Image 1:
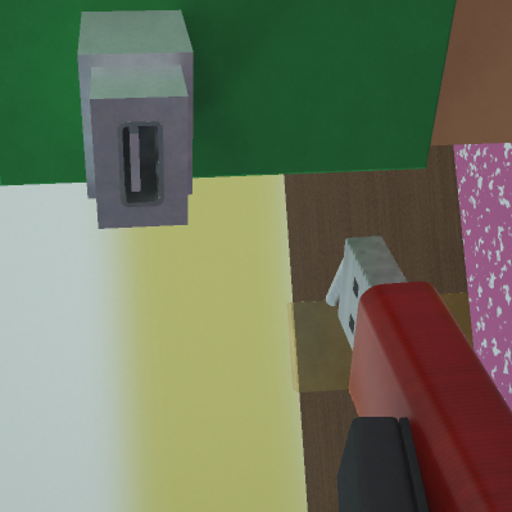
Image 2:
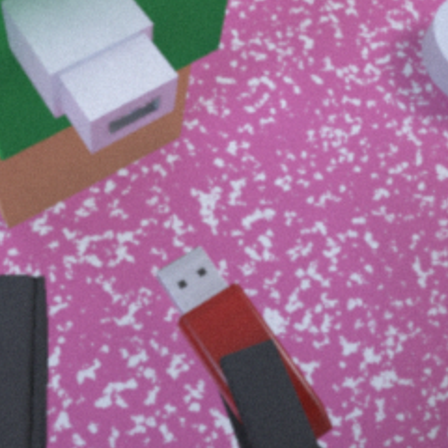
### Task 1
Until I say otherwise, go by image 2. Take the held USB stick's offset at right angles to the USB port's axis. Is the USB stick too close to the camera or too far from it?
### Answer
Too far

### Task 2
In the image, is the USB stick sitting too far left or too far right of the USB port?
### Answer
Left
